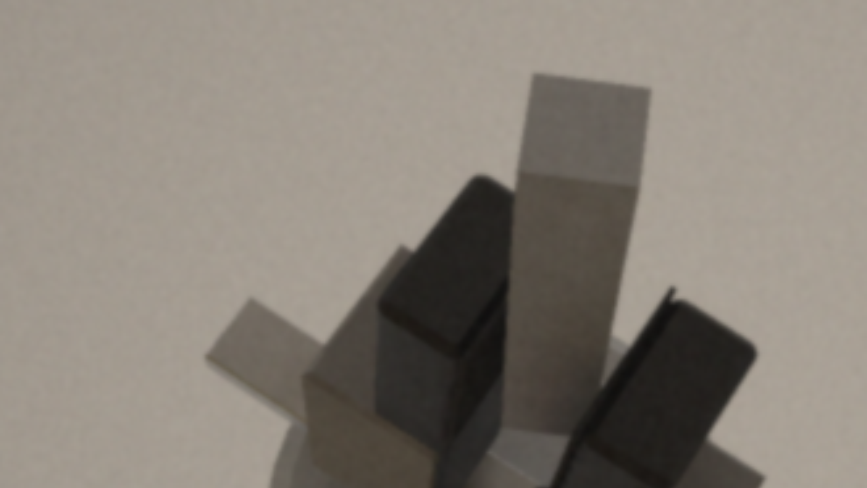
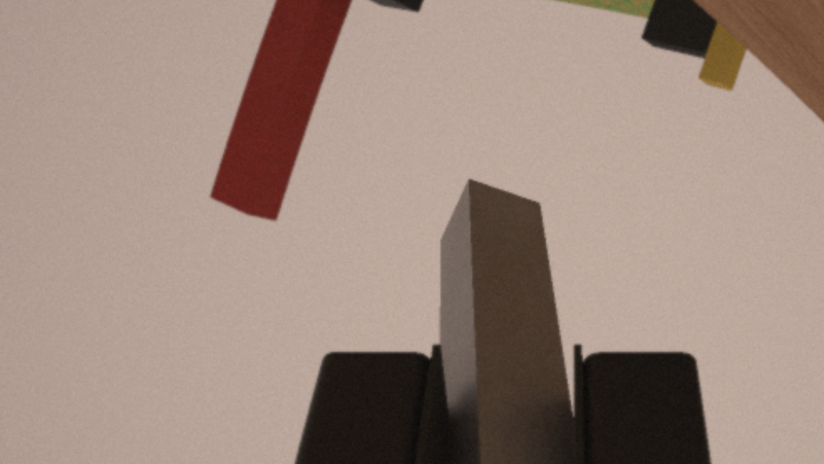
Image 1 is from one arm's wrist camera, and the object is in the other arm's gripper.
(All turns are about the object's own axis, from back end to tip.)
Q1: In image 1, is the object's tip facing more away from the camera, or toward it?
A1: toward
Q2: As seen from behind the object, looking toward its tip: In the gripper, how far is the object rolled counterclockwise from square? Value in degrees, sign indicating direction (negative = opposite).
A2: -25
